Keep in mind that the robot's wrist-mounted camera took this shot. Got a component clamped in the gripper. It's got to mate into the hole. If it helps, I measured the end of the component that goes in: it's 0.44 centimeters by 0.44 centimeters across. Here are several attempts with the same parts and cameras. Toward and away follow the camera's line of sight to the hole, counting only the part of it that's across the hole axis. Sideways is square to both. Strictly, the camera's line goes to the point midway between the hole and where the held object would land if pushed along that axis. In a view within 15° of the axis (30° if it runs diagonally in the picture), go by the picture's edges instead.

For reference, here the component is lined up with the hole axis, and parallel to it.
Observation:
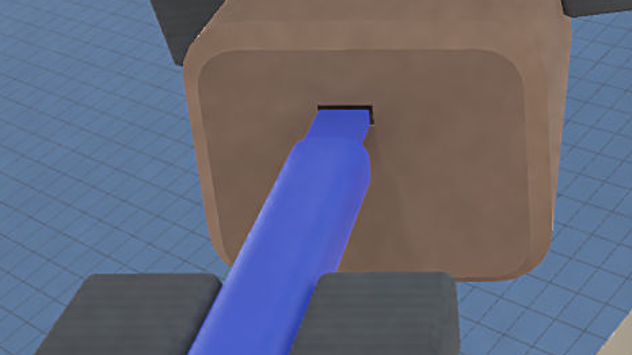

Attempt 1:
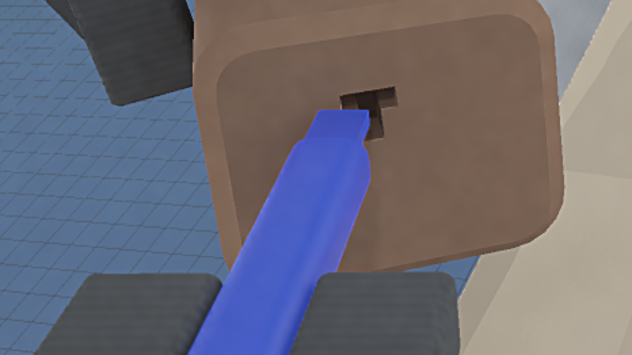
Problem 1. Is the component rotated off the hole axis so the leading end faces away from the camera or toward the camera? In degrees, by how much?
0°
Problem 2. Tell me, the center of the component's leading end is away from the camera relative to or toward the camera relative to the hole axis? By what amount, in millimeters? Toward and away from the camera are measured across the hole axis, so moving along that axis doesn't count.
0 mm
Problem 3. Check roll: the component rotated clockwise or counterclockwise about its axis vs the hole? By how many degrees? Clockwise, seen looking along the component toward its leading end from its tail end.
clockwise, 2°

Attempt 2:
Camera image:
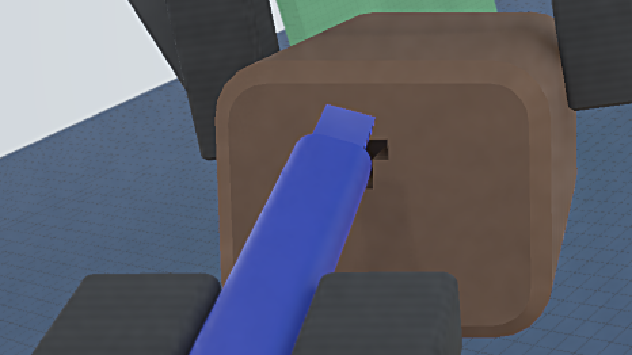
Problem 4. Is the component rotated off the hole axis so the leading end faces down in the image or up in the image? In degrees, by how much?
up, 17°
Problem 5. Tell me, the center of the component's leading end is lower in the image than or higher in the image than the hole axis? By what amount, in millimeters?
higher, 5 mm
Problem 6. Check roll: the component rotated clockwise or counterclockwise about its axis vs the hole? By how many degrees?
clockwise, 18°

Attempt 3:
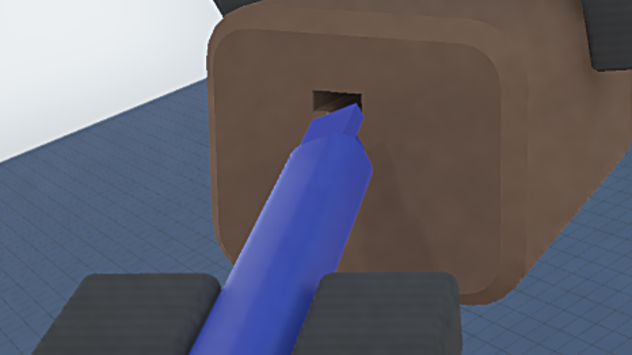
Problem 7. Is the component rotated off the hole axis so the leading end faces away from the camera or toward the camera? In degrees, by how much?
away, 5°
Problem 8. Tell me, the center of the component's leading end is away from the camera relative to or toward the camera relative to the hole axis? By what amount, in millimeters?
toward, 2 mm
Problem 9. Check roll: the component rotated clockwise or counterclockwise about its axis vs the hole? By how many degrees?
counterclockwise, 22°

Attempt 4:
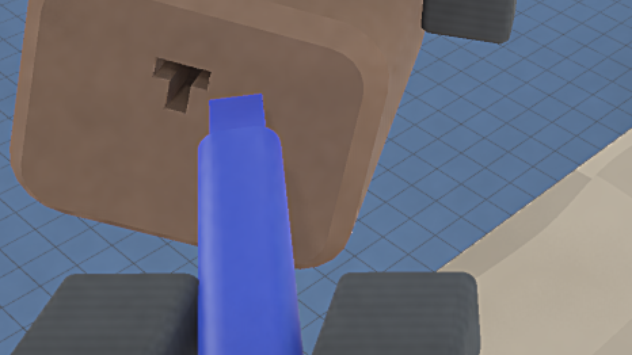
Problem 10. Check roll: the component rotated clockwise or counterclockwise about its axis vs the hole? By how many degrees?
counterclockwise, 16°

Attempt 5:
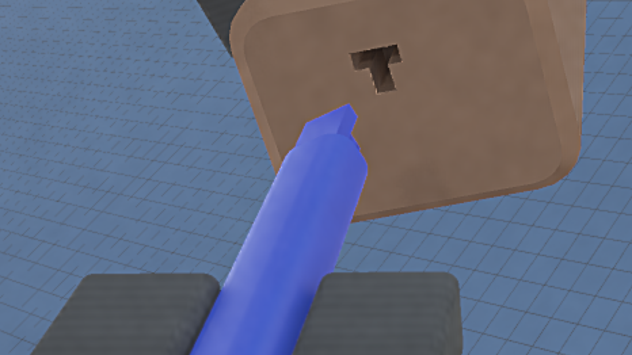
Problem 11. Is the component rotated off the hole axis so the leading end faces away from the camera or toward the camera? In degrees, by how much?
0°
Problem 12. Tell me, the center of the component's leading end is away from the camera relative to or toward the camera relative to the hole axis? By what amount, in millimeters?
0 mm
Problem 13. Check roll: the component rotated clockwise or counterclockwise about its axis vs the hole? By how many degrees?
counterclockwise, 15°

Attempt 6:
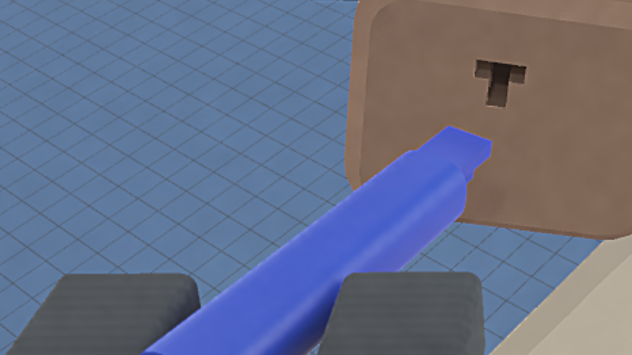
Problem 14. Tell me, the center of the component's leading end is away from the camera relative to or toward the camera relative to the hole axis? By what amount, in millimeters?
away, 1 mm
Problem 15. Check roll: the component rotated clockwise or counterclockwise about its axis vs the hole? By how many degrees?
0°
